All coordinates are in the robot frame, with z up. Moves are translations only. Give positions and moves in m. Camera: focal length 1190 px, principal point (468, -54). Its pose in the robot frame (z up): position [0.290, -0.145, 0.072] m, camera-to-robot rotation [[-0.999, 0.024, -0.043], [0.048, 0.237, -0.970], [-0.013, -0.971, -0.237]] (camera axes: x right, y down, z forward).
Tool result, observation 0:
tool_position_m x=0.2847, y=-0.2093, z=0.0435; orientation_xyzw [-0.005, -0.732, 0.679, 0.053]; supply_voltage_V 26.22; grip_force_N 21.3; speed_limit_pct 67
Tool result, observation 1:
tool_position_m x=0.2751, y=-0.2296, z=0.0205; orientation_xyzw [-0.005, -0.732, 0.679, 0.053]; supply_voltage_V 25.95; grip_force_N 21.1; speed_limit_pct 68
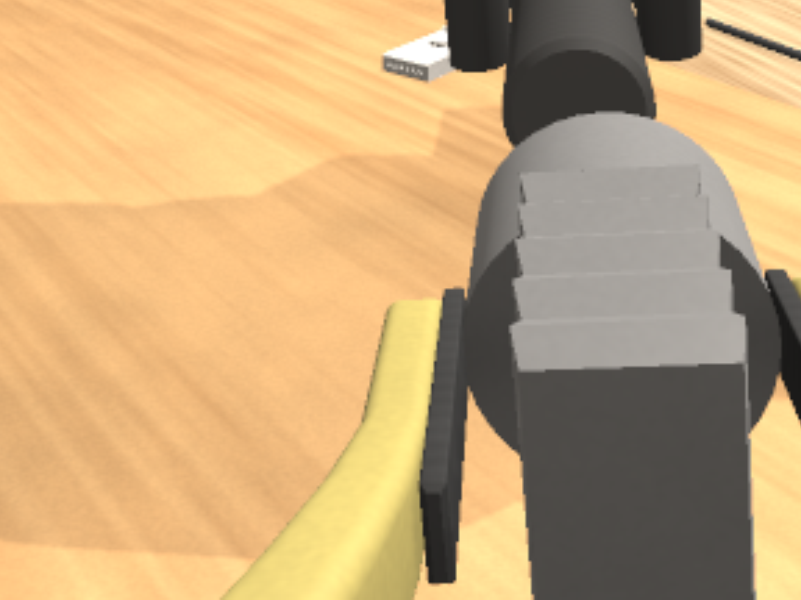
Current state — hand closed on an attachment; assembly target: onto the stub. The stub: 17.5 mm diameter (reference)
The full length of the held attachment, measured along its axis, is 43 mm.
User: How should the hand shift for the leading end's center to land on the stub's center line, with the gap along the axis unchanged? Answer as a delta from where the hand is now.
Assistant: x=0.0021, y=-0.0003, z=0.0014
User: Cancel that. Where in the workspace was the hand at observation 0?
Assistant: x=0.2847, y=-0.2093, z=0.0435
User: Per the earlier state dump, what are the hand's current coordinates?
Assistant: x=0.2751, y=-0.2296, z=0.0205
